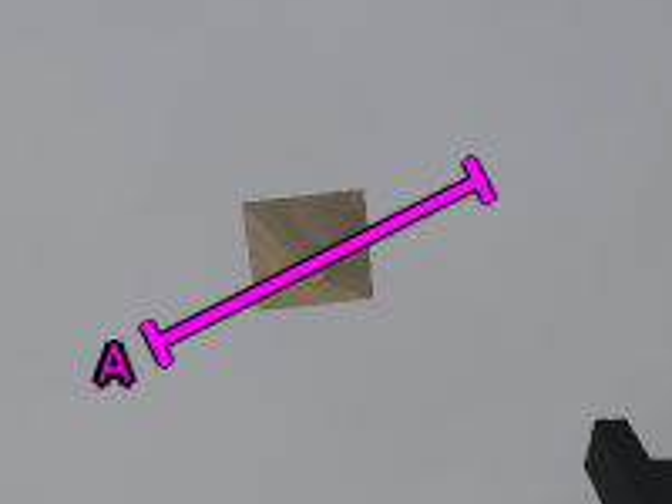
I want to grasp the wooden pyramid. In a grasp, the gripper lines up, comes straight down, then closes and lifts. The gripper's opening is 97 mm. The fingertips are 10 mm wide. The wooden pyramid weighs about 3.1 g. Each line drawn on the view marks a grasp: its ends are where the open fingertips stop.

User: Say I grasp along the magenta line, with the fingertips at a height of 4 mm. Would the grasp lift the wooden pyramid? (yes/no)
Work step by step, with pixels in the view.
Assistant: Open fingertips: (156, 343) and (479, 180)
Way in: clear.
The fingers overlap it by 9 mm from their tips.
They meet a corner or a slope.
That's too steep for friction to hold.
Answer: no
